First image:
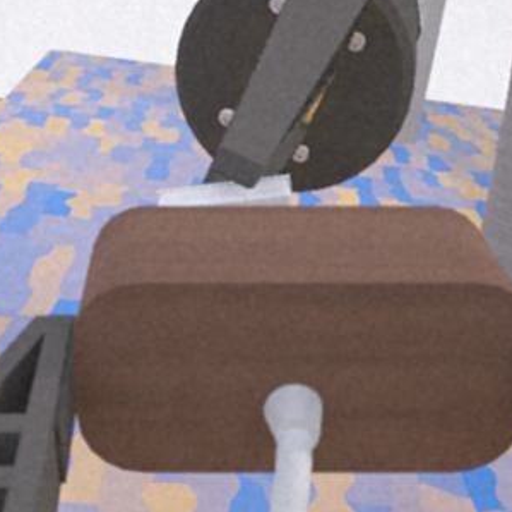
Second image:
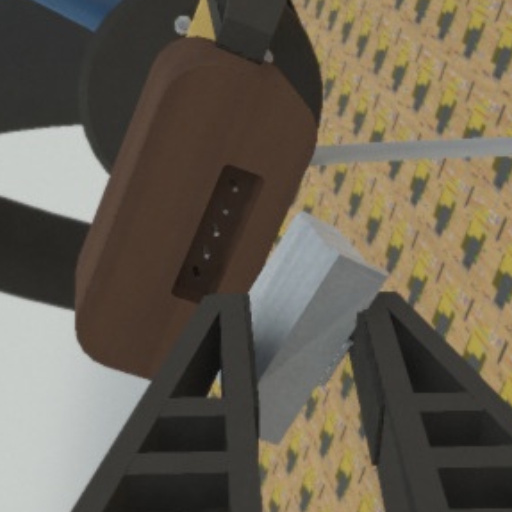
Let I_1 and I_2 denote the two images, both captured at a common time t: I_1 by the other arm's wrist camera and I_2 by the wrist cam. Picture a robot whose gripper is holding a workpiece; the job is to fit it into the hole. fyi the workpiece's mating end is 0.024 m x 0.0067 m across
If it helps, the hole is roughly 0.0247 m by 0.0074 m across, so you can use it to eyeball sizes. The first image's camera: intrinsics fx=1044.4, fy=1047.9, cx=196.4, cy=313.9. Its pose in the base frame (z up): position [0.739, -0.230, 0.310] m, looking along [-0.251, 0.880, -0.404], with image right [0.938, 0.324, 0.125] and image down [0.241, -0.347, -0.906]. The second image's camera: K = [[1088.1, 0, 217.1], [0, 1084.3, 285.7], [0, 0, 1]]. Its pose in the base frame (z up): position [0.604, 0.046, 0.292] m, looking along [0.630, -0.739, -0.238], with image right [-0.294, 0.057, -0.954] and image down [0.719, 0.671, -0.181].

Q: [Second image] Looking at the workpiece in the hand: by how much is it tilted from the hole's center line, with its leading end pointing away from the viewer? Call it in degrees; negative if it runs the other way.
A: -6

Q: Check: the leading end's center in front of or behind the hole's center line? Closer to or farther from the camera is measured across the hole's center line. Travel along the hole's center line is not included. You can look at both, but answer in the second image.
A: In front

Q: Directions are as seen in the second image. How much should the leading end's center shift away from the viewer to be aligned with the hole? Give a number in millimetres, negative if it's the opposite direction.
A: 5.0

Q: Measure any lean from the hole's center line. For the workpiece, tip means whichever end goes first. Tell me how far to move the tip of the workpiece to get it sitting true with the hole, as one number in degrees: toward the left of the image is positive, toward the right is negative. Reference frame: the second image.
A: -5°

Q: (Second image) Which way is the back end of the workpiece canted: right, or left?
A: It's canted right.

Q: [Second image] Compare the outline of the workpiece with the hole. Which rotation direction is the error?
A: Clockwise

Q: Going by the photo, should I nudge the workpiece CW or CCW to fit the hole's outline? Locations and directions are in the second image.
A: Nudge it 7° CCW.

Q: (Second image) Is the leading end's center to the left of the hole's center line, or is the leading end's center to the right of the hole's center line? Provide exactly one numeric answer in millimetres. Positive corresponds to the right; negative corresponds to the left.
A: 4.8

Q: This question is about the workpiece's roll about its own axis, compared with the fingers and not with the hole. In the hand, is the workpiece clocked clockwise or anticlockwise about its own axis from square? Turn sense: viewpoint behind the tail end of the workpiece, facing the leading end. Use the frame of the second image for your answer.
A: Clockwise

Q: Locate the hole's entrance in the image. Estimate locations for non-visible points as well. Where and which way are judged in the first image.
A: (278, 316)

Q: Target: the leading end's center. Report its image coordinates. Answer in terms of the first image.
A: (224, 219)

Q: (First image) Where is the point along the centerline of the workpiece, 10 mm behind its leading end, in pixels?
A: (224, 207)

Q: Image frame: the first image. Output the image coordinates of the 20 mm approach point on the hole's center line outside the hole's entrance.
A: (270, 261)

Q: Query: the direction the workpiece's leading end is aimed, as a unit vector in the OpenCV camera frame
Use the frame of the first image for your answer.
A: [-0.03, 0.32, -0.95]

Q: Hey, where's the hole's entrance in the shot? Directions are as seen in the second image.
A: (217, 237)

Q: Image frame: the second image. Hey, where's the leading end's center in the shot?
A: (272, 295)

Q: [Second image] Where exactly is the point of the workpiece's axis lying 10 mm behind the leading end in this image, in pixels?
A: (294, 331)

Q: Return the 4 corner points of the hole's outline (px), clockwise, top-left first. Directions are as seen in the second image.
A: (224, 162), (266, 178), (210, 308), (169, 294)

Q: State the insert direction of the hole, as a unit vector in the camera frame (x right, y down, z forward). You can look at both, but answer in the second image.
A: [-0.11, -0.39, 0.92]

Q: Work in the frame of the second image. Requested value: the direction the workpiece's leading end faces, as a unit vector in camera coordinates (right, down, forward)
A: [-0.23, -0.45, 0.87]

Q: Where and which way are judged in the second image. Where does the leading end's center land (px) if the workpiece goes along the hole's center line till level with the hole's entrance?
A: (235, 200)

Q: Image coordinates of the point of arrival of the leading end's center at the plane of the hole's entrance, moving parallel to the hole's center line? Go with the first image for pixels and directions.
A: (231, 318)

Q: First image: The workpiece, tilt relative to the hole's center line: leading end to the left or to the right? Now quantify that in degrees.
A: 0 deg

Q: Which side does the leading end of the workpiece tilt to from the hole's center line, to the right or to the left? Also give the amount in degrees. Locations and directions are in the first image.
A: 0 deg

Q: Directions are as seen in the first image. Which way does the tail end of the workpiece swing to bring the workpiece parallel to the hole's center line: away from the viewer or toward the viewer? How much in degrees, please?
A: 8 deg toward
